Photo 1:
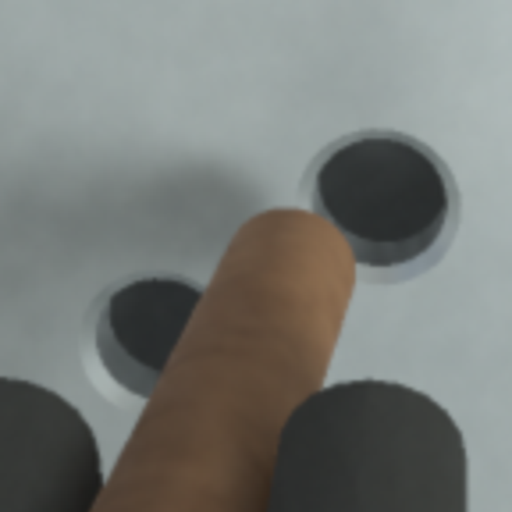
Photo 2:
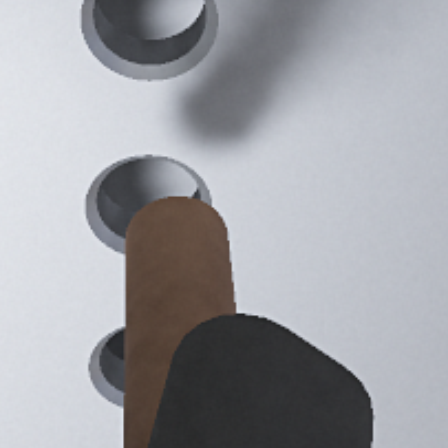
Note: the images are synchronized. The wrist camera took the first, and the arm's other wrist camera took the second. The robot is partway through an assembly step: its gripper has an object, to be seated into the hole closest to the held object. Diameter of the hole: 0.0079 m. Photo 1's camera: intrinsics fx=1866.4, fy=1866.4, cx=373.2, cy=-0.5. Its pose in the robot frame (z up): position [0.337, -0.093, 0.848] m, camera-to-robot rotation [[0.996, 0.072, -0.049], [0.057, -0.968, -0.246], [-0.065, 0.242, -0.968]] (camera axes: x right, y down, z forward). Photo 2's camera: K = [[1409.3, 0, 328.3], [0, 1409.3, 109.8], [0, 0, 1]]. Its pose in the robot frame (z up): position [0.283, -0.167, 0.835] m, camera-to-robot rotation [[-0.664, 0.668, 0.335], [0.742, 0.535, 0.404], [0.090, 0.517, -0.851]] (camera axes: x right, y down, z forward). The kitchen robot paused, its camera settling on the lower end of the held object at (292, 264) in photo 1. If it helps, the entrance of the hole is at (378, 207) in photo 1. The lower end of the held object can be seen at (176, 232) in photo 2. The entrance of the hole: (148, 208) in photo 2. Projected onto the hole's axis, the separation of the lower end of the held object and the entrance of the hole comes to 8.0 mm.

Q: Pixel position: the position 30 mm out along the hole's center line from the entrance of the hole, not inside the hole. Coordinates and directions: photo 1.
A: (333, 459)

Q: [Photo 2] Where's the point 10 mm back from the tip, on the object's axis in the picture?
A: (181, 320)

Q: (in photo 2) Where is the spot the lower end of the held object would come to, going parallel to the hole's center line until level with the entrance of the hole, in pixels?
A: (176, 168)

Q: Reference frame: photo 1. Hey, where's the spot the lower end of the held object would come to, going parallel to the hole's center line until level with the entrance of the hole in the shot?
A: (307, 211)

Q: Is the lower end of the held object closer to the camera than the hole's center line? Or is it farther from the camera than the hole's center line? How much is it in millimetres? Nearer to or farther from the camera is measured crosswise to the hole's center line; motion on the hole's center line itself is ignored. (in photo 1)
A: Farther, 1.2 mm

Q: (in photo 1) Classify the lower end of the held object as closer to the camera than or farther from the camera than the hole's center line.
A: Farther

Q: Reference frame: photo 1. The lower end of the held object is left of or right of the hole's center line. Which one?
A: Left

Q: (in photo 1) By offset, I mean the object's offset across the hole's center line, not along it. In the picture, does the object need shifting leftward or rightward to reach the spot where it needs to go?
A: It needs shifting rightward.

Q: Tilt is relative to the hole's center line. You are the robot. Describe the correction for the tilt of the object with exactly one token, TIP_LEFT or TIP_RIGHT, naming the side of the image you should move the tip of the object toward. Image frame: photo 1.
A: TIP_LEFT

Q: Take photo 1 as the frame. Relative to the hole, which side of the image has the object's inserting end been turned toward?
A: Right
